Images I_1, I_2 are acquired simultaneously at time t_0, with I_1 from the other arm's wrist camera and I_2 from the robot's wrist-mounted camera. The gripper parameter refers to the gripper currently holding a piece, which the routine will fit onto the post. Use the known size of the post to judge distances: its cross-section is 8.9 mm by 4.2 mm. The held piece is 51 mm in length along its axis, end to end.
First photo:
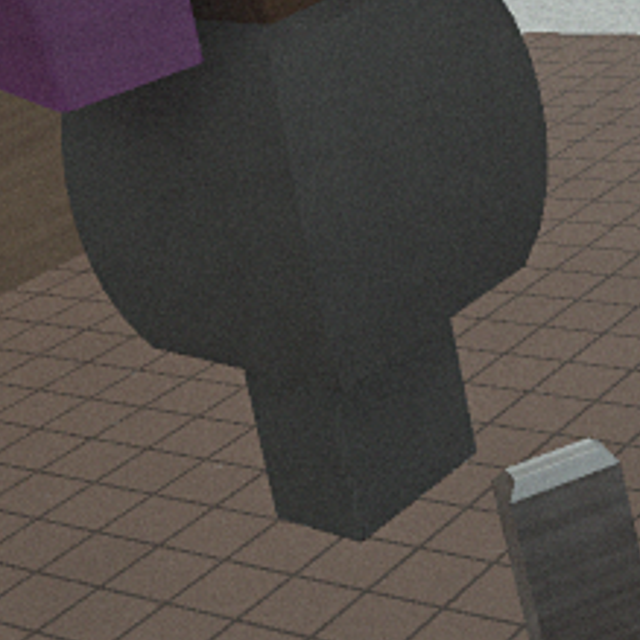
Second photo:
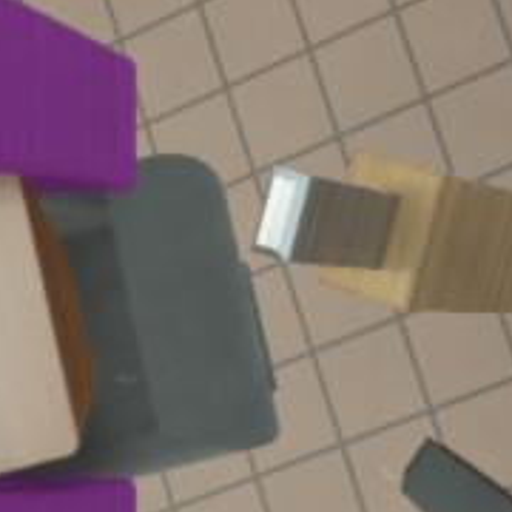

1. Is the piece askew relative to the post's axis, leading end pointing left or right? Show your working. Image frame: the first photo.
Leading end at (378, 485)
30 mm back along its center line: (296, 99)
If it were straight, that would be at (281, 98)
The difference has a component of 14.9 px right
At about 14.4 px/mm, that's 14.9 / 14.4 = 1.0 mm
Its tail end leans asin(1.0 / 30) = 2° that way, so its leading end points left
Answer: left

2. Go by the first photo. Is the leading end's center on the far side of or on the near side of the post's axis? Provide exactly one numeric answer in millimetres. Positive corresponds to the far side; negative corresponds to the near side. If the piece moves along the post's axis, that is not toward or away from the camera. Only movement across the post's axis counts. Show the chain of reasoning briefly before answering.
The first photo: leading end at (378, 485), post at (552, 458)
The second photo: leading end at (224, 336), post at (275, 213)
Let g be the gap along the axis, d the offset away from the first photo's camera, and s the offset to the right in the first photo
s ≈ -12.8 mm
In the first photo it looks 0.9 mm out along the axis: 0.9 g + 0.45 d + 0.02 s = 0.9
In the second photo it looks 3.3 mm out along the axis: 0.42 g + 0.85 d - 0.32 s = 3.3
Solving: g = 2.3 mm, d = -2.1 mm
Answer: -2.1

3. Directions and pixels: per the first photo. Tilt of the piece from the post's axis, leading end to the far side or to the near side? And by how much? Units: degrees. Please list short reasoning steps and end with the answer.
Leading end at (378, 485)
30 mm back along its center line: (296, 99)
If it were straight, that would be at (281, 98)
The difference has a component of 4.5 px to the near side
At about 3.8 px/mm, that's 4.5 / 3.8 = 1.2 mm
Its tail end leans asin(1.2 / 30) = 2° that way, so its leading end points to the far side
Answer: 2° to the far side

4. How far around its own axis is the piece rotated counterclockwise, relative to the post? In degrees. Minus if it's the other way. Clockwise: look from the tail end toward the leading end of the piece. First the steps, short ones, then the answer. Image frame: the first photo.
Across its leading end, its midline runs from (316, 532) to (436, 441)
Matched to the post, that would run from (291, 515) to (464, 456)
So it's rolled about 31° counterclockwise
Answer: 31

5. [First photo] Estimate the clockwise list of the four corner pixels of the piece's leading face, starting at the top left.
(273, 519), (393, 430), (481, 452), (361, 546)

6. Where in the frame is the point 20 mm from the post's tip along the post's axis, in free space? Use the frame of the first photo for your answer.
(494, 208)

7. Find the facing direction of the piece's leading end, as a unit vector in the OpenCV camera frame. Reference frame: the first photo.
[0.18, 0.96, 0.21]

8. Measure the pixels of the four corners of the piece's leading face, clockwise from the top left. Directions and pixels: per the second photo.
(169, 282), (248, 259), (279, 391), (199, 412)

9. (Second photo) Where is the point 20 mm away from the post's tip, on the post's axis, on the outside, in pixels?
(179, 198)

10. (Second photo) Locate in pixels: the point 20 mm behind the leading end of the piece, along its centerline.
(131, 335)

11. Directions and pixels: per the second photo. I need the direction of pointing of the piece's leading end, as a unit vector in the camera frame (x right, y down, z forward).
[0.30, 0.00, 0.95]

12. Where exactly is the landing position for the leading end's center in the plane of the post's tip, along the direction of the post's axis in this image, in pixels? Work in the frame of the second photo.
(234, 336)

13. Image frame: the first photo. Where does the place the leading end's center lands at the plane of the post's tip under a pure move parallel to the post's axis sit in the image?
(386, 515)

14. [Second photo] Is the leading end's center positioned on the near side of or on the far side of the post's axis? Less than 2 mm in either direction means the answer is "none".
far side

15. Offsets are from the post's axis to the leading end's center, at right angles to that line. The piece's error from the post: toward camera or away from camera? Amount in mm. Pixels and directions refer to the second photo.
Away from camera, 3.7 mm.
